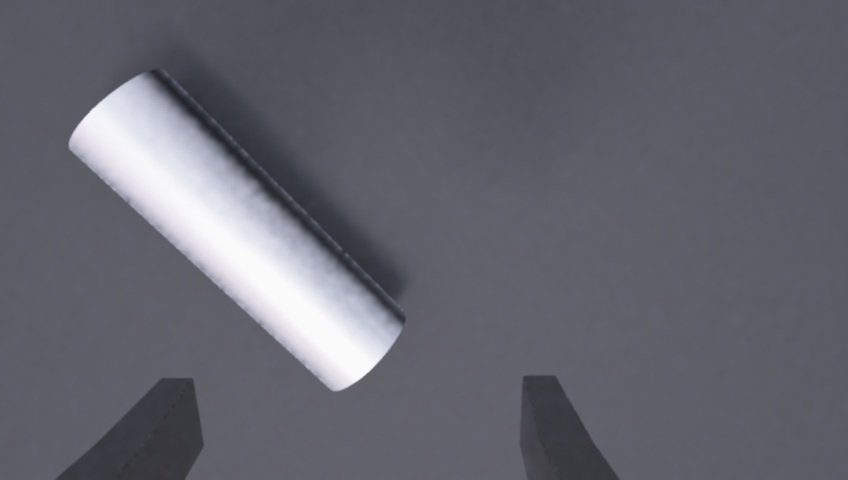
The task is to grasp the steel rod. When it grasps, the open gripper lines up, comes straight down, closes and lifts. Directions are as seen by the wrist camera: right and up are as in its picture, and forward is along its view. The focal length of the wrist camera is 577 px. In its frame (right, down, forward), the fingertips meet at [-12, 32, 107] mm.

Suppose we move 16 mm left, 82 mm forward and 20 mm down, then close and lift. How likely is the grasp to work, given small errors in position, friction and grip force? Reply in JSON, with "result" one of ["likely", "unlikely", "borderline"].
{"result": "unlikely"}

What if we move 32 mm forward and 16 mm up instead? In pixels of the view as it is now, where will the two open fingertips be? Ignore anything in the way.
[250, 306] and [498, 304]

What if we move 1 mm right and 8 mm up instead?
[205, 372] and [527, 370]

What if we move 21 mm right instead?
[313, 413] and [636, 411]
